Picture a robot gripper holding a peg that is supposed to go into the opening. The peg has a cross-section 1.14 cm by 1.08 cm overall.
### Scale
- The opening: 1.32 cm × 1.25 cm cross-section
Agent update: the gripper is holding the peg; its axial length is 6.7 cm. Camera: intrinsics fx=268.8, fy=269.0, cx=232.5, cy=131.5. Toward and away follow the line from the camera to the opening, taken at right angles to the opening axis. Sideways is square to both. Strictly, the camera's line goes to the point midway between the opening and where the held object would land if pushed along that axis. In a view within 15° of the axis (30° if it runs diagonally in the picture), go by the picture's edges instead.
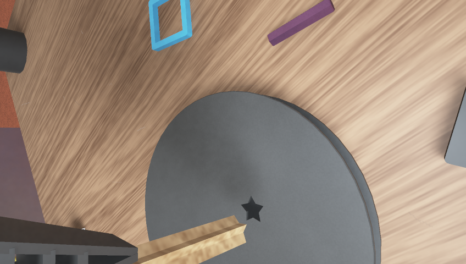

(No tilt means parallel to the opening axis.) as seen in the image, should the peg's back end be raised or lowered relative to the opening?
it should be lowered.
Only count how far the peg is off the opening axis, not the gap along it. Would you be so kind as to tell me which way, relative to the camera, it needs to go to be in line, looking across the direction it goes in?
Away from the camera
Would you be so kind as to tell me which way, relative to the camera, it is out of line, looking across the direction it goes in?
Toward the camera
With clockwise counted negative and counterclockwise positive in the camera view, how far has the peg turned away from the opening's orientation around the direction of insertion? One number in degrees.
+11°
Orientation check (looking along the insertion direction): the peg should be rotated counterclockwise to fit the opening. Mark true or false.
False
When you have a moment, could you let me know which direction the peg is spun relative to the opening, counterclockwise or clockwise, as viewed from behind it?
Counterclockwise
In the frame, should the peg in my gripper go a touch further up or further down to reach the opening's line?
up
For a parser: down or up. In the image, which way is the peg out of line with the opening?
down
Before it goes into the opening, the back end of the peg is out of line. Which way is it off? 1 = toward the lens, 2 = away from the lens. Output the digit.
2
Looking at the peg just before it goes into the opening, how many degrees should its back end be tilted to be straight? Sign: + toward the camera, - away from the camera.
+4°
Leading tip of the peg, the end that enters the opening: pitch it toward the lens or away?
Away
